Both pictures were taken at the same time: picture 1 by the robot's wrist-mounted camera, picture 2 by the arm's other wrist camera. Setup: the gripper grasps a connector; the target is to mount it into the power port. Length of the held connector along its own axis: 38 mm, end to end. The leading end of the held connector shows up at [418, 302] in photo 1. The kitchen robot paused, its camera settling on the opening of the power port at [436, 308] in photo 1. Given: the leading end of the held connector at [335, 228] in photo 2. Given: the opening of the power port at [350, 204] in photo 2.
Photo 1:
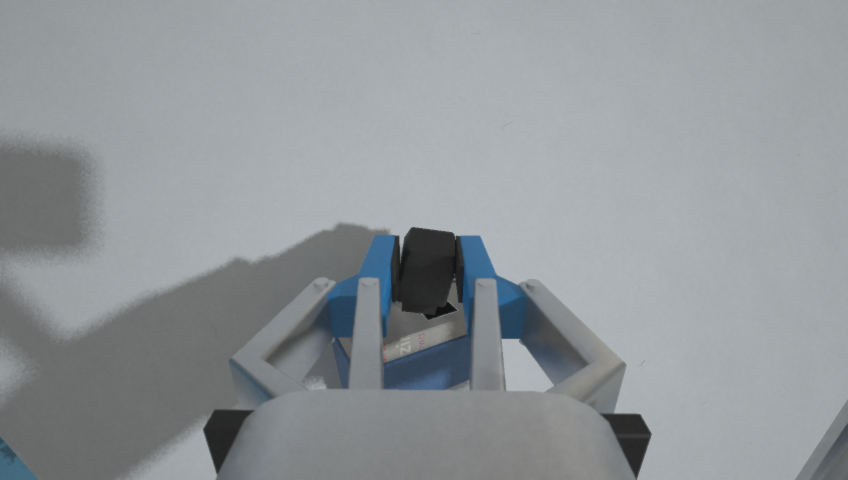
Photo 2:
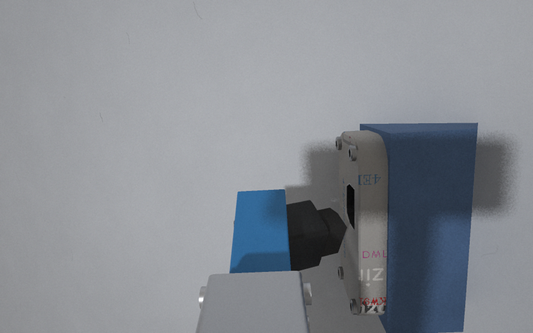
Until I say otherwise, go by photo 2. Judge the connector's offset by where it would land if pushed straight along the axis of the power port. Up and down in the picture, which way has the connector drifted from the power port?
Down
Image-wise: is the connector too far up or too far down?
Too far down
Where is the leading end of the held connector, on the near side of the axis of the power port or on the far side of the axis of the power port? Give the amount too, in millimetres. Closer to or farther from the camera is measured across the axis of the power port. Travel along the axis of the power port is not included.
3 mm to the far side
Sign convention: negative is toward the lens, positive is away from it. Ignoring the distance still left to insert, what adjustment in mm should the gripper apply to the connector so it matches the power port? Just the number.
-3
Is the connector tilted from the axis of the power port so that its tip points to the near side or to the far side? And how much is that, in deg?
19 degrees to the far side
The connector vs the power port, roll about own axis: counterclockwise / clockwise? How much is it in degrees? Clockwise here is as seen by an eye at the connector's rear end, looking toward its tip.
29 degrees clockwise
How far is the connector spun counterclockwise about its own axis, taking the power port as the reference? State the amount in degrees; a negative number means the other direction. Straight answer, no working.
-29
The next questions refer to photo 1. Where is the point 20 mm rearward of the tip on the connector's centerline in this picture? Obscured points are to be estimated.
[425, 273]
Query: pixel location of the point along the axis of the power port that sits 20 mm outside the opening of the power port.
[436, 270]
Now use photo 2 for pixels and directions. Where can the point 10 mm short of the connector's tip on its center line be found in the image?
[311, 233]
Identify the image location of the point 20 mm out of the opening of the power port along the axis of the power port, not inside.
[297, 207]
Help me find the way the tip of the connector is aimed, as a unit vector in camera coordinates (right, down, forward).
[0.94, -0.15, 0.30]
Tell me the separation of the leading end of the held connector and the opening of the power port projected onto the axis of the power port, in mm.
6
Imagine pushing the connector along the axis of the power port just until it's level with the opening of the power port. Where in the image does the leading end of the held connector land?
[350, 227]
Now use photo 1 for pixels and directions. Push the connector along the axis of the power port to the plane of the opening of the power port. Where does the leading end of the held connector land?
[418, 313]
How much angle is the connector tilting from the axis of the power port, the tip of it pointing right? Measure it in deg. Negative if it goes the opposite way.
-8
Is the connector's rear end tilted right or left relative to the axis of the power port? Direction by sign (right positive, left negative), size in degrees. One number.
8
